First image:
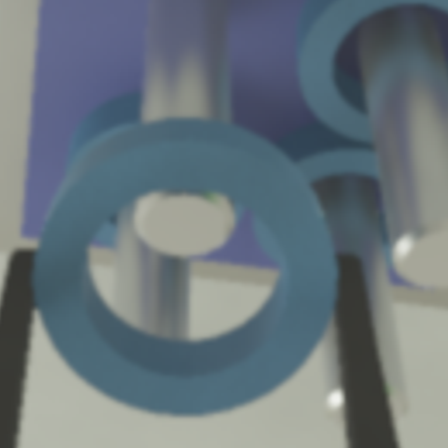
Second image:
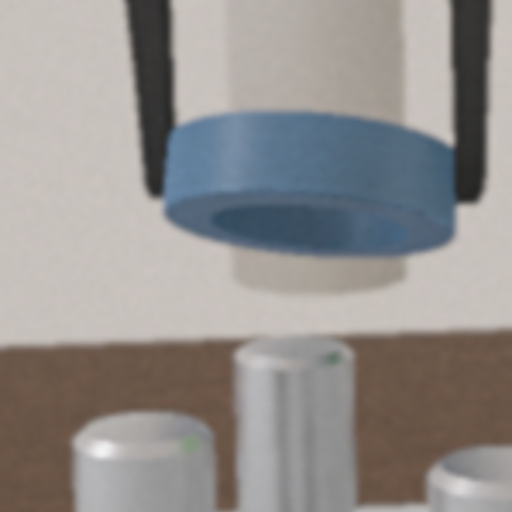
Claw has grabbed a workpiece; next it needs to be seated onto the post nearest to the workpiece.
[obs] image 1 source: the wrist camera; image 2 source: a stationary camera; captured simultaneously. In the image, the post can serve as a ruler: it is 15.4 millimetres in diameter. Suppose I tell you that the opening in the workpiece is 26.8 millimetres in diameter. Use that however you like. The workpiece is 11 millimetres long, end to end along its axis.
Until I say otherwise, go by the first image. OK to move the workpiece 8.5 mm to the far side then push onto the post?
Not yet. Tilt the workpiece's back end 23 degrees to the far side, pivoting on its leading end. Then make that move, and guide it straight on.
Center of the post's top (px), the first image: [184, 226]
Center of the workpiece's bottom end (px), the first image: [185, 254]
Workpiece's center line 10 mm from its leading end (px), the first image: [184, 284]
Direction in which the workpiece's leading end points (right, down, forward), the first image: [0.01, -0.41, 0.91]
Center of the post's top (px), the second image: [293, 346]
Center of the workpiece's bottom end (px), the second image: [308, 227]
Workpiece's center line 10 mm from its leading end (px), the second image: [314, 156]
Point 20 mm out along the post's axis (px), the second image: [289, 195]
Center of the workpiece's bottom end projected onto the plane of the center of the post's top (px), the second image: [311, 331]
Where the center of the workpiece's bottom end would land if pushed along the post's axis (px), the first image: [186, 185]
